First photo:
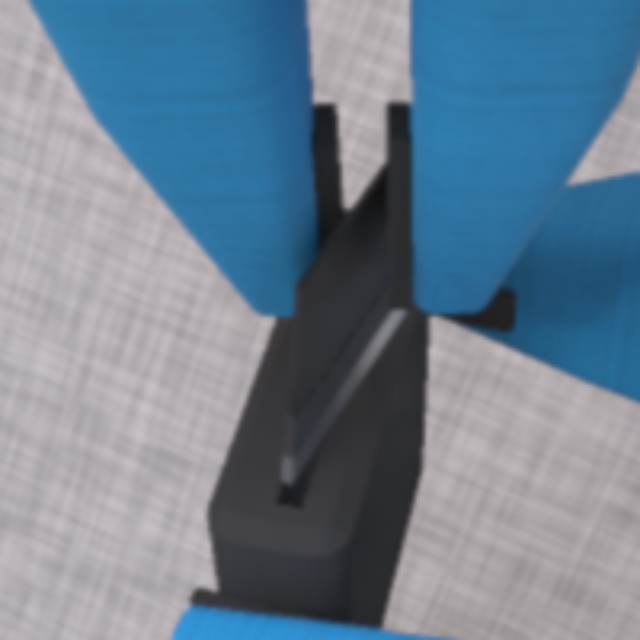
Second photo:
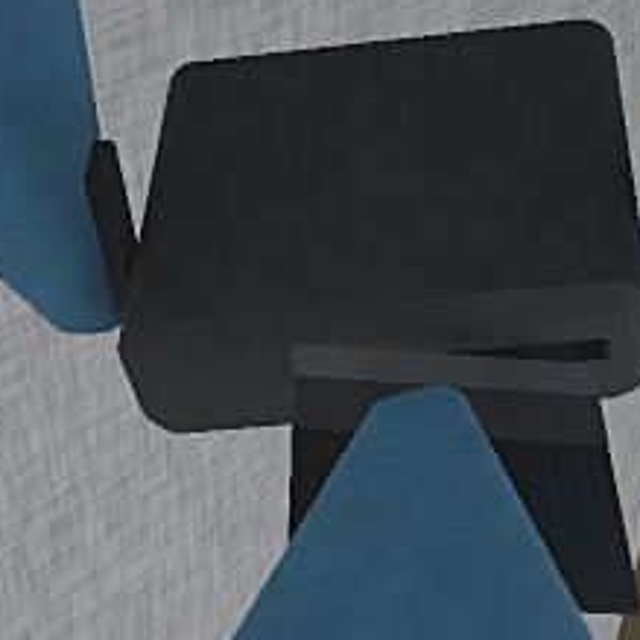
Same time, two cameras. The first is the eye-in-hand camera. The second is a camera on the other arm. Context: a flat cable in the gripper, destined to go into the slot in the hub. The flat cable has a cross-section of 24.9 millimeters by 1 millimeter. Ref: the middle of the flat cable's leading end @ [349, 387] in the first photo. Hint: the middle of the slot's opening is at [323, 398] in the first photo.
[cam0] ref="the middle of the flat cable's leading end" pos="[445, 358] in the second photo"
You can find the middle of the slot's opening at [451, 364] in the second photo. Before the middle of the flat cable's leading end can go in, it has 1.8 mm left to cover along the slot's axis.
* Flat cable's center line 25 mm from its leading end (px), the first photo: [371, 199]
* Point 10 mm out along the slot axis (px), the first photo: [320, 325]
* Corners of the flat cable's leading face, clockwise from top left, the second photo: [295, 343], [592, 364], [590, 373], [294, 353]
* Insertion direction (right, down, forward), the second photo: [0.00, -0.80, 0.61]
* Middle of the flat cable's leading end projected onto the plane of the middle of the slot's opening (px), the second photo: [444, 343]
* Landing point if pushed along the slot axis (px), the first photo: [349, 400]
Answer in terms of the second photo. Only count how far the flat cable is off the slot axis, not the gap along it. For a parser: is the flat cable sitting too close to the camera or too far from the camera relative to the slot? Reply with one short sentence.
It is too close to the camera.
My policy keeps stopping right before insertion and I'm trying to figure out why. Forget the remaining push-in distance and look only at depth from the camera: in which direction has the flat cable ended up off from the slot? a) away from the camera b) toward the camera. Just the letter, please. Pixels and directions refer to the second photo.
b
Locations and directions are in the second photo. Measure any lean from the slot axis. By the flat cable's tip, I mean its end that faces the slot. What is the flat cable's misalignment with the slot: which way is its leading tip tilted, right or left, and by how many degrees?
Left, 3 degrees
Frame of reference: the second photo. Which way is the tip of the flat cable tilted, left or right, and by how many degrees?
Left, 3 degrees
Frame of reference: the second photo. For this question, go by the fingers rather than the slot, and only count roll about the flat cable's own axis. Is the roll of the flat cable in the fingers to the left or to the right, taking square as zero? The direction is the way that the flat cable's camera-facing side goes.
Right
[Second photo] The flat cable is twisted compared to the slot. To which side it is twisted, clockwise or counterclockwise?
Clockwise
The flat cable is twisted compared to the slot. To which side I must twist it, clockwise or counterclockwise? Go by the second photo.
Counterclockwise
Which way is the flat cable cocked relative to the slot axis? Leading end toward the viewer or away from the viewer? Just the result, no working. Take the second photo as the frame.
Away
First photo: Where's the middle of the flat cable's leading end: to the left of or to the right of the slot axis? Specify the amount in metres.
Right, 0.0025 m
